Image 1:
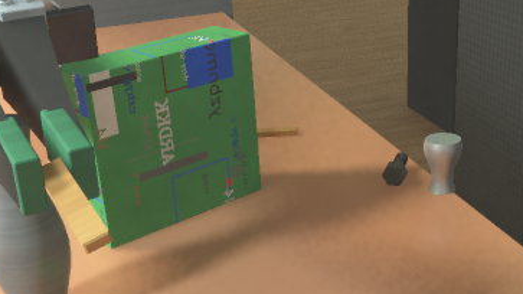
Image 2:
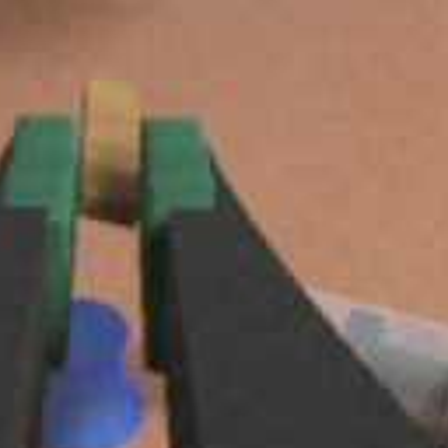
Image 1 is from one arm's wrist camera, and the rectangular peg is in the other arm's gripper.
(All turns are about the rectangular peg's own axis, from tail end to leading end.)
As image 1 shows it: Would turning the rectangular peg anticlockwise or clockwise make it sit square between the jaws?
clockwise

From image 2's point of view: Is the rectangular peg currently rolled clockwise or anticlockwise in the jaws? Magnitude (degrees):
15 degrees clockwise
